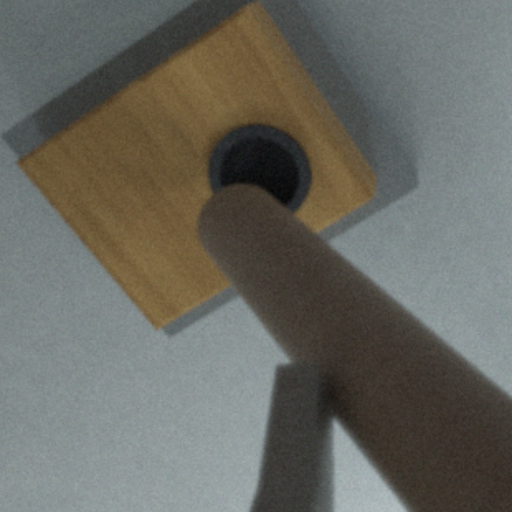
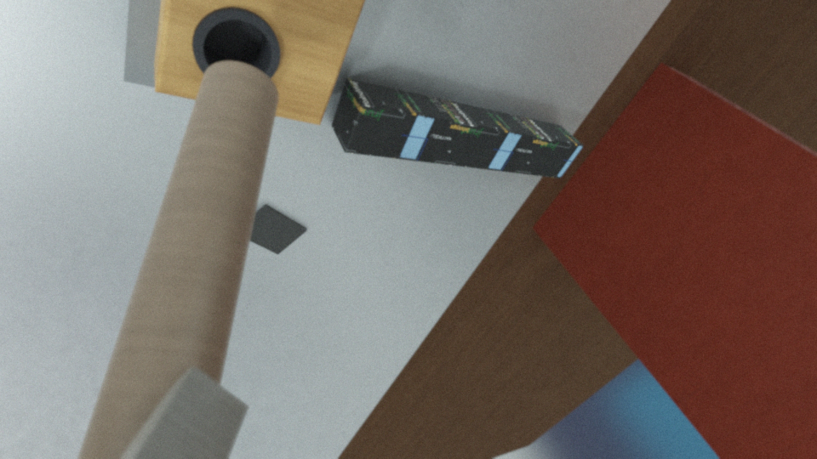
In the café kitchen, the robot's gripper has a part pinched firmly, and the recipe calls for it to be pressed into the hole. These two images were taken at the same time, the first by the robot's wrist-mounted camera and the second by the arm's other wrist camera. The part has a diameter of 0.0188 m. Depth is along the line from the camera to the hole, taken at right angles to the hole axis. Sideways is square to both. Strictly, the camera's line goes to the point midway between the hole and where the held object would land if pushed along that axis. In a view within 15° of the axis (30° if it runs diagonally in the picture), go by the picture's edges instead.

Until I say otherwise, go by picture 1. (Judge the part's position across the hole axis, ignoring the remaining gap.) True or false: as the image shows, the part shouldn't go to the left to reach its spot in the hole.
False
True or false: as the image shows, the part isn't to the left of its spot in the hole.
True
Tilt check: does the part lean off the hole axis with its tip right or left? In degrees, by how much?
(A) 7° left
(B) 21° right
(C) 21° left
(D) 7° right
C
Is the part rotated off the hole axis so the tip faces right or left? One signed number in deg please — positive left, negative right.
21
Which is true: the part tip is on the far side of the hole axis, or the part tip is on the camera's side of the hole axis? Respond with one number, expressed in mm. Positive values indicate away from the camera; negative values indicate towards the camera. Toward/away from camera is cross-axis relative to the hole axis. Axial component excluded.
2.8
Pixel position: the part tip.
(240, 225)
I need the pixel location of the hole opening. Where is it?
(259, 176)
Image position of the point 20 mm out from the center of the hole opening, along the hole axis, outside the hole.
(244, 199)
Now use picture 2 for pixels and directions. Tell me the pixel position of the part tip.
(241, 90)
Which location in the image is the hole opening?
(238, 52)
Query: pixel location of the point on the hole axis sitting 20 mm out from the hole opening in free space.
(248, 83)
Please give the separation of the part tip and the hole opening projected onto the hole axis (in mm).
28.2 mm
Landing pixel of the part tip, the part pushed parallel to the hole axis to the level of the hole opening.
(228, 44)
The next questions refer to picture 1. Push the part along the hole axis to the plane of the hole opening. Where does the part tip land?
(261, 190)
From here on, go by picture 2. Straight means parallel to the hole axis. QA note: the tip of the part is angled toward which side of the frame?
Right
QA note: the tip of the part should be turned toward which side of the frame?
Left
